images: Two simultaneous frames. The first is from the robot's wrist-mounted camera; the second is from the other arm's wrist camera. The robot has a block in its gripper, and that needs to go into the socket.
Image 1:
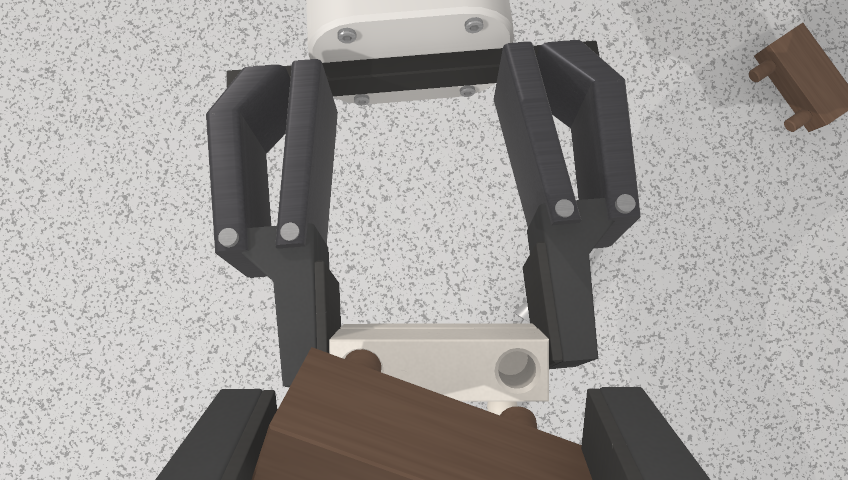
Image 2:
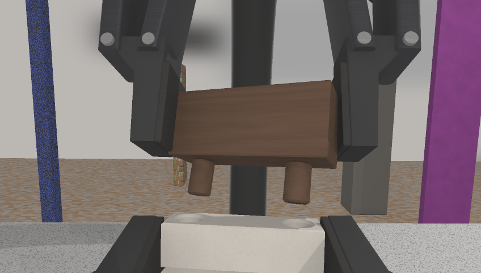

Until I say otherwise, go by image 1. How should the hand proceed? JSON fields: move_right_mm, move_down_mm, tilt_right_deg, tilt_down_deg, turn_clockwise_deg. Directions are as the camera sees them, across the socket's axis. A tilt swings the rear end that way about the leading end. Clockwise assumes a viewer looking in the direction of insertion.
{"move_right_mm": -0.2, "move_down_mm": -3.2, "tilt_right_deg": 4, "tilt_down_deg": -17, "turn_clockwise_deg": -21}
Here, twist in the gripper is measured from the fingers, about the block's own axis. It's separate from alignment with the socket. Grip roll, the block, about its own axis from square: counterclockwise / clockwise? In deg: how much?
21° clockwise
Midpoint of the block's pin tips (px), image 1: (440, 393)
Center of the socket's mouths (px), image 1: (439, 371)
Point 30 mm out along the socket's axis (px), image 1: (440, 412)
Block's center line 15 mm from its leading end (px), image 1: (435, 436)
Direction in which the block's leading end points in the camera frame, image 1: [0.08, -0.33, 0.94]
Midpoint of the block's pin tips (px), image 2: (244, 198)
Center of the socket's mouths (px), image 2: (243, 220)
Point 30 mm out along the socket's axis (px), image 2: (245, 130)
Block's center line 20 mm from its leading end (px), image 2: (250, 142)
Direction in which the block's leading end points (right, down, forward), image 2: [-0.12, 0.96, -0.25]
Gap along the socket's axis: 7 mm
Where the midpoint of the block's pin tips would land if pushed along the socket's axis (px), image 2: (243, 217)
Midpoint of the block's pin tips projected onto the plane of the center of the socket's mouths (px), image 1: (440, 384)
